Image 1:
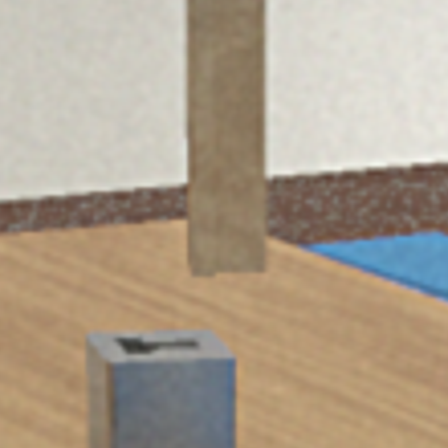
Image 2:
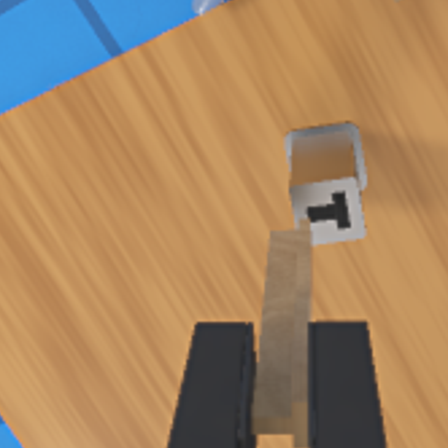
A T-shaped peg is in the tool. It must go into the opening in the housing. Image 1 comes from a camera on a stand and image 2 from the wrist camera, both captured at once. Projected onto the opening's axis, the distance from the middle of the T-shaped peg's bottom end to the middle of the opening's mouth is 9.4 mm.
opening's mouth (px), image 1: (159,345)
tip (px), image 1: (227,269)
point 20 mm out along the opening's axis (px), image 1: (157,186)
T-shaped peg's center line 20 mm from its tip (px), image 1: (226,109)
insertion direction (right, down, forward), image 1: [-0.05, 0.93, 0.37]
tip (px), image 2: (290,237)
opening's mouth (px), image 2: (327,212)
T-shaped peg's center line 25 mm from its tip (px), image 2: (287,297)
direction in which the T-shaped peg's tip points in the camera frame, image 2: [0.06, -0.31, 0.95]
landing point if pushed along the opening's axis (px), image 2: (291,218)
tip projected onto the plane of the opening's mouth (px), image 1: (227,343)
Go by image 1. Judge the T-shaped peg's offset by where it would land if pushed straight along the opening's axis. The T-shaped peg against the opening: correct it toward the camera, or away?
toward the camera
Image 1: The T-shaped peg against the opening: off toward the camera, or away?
away
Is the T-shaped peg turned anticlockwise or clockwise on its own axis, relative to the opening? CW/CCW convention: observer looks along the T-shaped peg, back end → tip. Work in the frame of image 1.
clockwise
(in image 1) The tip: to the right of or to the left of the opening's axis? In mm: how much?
8 mm right
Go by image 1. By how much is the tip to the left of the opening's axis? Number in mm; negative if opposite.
-8
